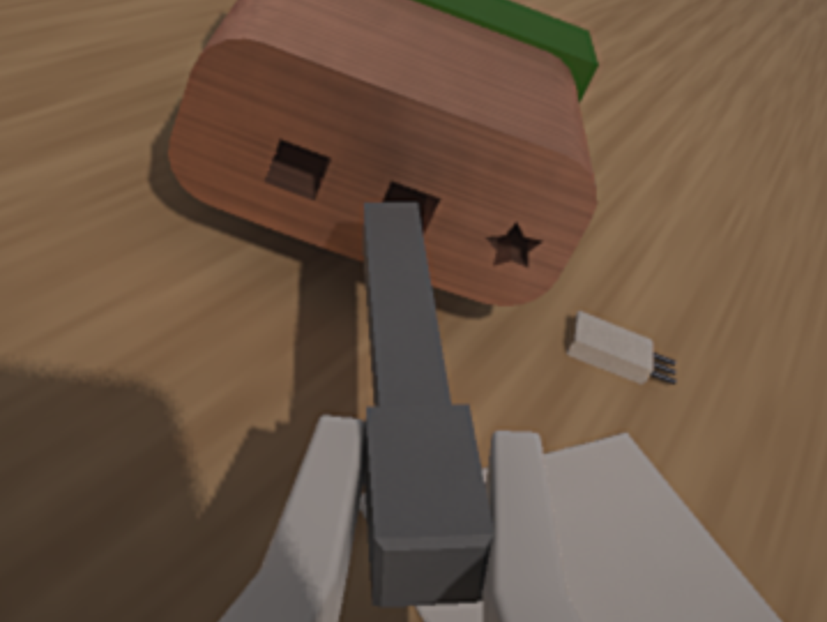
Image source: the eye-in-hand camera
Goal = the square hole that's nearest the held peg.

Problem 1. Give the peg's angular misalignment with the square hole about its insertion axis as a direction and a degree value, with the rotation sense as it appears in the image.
anticlockwise 18.3 deg

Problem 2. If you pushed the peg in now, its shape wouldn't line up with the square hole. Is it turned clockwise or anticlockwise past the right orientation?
It's turned anticlockwise past it.

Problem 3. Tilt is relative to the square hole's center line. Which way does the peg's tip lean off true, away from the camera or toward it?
Away

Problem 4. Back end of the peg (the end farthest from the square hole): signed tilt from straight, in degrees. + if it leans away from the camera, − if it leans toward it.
-2.1°

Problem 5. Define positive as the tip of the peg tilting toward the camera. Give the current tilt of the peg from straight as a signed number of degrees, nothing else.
-2.1

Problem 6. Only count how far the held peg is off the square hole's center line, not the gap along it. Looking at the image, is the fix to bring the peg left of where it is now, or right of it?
The fix is to bring it right.

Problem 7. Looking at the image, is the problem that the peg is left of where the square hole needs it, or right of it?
It's left of it.

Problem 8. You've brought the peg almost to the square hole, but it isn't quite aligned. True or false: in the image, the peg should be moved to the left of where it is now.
False

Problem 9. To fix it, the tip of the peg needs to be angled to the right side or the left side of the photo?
It needs to be angled to the right side.

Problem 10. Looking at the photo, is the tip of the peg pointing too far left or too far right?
It's pointing too far left.

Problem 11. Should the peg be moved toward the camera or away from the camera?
away from the camera

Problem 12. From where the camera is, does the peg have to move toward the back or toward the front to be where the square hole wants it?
back
